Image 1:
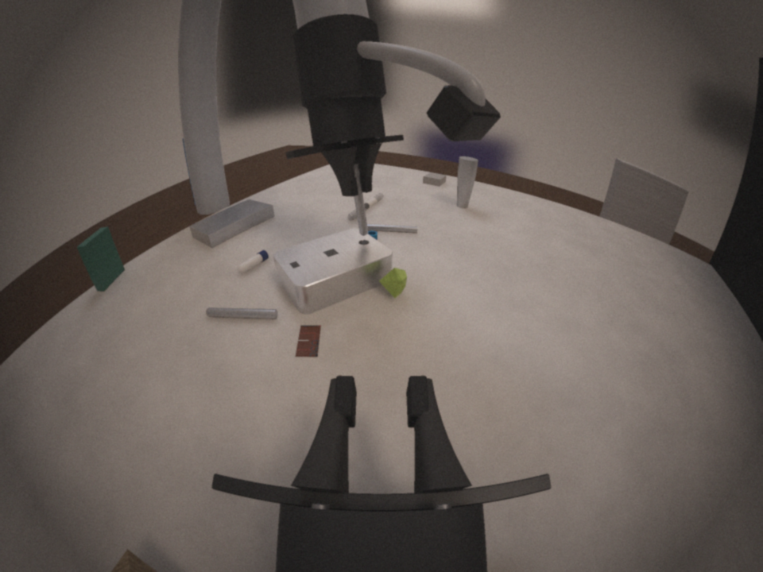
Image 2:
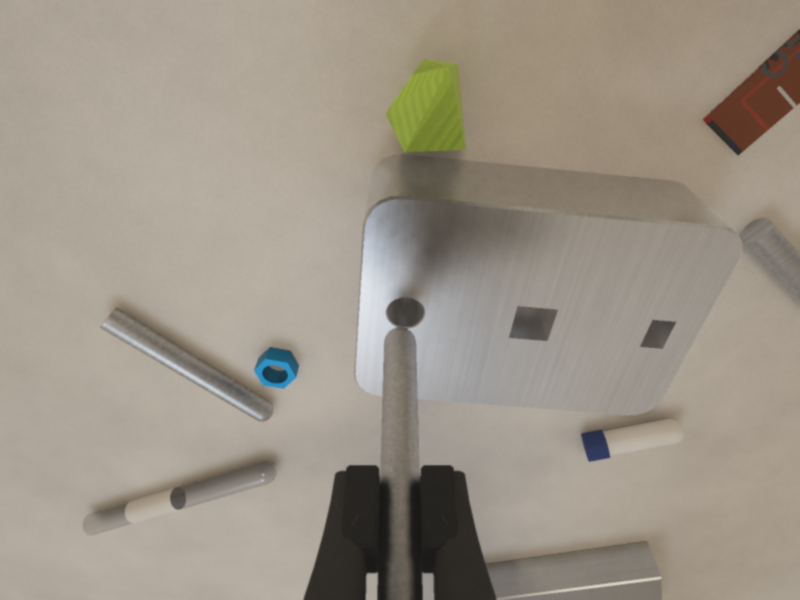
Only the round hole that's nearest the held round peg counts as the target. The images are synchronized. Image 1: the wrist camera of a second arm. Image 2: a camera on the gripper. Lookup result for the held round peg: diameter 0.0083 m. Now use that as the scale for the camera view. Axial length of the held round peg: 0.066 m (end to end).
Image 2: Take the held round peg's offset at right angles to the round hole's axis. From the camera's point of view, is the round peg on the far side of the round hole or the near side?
The far side

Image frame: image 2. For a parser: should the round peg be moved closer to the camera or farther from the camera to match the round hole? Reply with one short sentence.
It should be moved closer to the camera.

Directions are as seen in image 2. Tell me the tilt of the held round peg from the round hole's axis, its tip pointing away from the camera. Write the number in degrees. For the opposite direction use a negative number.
-12

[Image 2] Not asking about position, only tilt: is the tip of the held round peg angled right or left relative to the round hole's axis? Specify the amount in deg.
Left, 1 degree
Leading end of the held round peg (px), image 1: (364, 235)
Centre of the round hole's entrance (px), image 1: (363, 242)
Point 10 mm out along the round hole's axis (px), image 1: (363, 232)
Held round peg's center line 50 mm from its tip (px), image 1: (356, 182)
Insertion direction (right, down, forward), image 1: [-0.02, 0.80, 0.60]
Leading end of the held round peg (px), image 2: (399, 330)
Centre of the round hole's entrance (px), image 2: (405, 313)
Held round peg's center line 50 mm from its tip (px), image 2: (399, 529)
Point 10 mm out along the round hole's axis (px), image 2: (405, 337)
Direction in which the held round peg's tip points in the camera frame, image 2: [0.00, -0.73, 0.68]
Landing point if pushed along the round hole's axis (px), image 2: (400, 316)
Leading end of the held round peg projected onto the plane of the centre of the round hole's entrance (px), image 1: (364, 241)
